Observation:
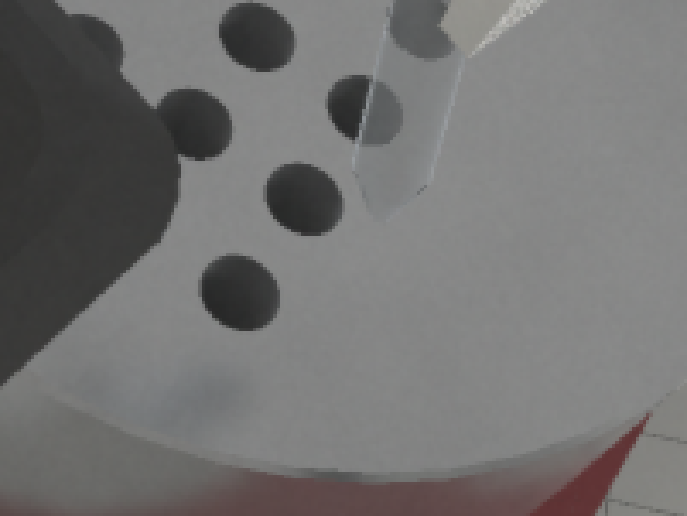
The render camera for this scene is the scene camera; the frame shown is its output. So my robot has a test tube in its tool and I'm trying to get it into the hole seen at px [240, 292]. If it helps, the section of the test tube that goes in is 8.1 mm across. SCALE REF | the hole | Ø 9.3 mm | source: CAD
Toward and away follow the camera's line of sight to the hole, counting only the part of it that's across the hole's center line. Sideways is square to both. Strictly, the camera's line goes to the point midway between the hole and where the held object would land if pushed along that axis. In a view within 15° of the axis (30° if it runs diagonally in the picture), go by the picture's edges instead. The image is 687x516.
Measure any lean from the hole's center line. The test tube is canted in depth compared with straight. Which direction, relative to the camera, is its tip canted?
Toward the camera
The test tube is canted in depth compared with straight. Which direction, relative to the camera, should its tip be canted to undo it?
Away from the camera
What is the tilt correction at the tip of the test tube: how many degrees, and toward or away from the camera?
5° away from the camera
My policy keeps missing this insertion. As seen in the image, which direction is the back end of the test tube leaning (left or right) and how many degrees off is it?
Left, 15 degrees
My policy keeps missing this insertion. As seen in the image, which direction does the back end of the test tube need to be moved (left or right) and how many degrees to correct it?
Right, 15 degrees
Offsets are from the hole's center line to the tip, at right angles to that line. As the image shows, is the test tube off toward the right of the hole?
Yes
